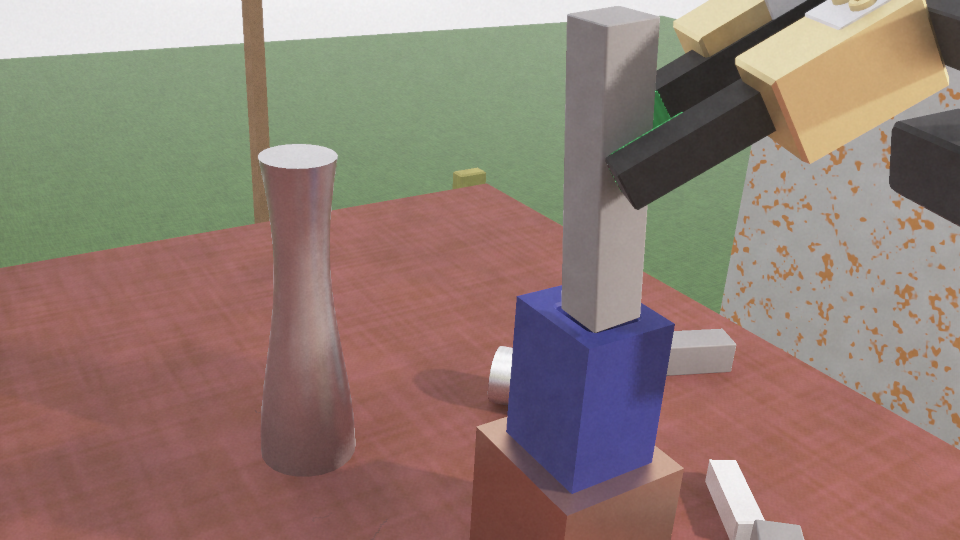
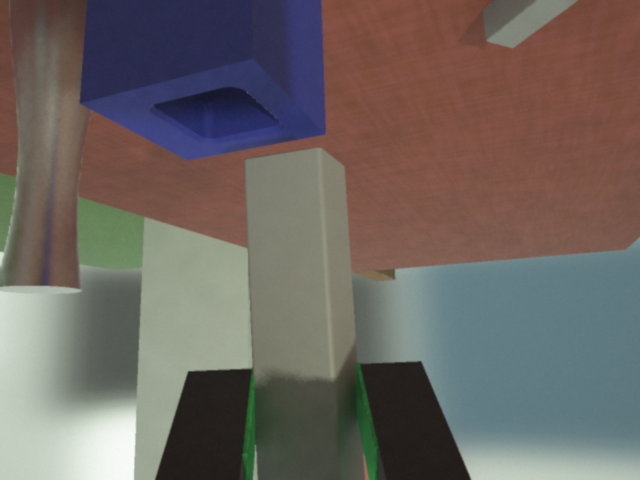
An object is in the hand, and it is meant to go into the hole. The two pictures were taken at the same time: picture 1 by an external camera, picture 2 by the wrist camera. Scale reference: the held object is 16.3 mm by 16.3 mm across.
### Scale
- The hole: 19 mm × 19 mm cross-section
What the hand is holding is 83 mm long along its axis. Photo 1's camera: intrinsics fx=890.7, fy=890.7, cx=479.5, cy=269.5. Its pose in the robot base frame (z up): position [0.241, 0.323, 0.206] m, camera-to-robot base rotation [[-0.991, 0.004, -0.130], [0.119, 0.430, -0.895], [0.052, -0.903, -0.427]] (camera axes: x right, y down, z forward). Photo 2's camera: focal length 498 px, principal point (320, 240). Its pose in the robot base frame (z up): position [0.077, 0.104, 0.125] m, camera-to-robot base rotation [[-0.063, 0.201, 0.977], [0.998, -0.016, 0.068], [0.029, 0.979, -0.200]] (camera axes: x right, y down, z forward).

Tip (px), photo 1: (600, 312)
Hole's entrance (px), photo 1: (597, 311)
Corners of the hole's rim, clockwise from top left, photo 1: (553, 305), (601, 292), (642, 318), (592, 332)
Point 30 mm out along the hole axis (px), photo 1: (608, 220)
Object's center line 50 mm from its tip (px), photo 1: (607, 145)
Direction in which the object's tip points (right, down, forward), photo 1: [0.03, 0.88, 0.47]
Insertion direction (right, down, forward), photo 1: [-0.05, 0.90, 0.43]
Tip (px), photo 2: (296, 162)
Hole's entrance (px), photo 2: (219, 119)
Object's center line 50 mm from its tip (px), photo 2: (310, 412)
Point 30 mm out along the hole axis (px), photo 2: (217, 267)
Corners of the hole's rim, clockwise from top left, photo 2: (148, 108), (236, 87), (283, 128), (206, 143)
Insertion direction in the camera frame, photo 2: [-0.03, -0.98, 0.20]
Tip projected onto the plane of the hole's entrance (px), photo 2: (295, 126)
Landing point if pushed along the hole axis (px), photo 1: (597, 336)

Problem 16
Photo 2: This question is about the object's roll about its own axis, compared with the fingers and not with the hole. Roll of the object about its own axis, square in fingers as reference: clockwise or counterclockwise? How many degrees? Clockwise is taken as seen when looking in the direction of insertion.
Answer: Counterclockwise, 22°

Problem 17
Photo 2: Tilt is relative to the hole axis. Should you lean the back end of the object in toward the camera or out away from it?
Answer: toward

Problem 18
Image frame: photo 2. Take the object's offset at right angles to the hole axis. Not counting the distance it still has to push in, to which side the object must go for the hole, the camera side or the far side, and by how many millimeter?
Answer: To the camera side, 3 mm.

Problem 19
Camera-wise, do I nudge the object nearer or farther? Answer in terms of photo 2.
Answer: nearer

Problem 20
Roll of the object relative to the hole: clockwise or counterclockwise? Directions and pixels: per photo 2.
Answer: Clockwise

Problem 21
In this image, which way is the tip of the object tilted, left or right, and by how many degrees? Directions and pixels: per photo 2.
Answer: Left, 2 degrees
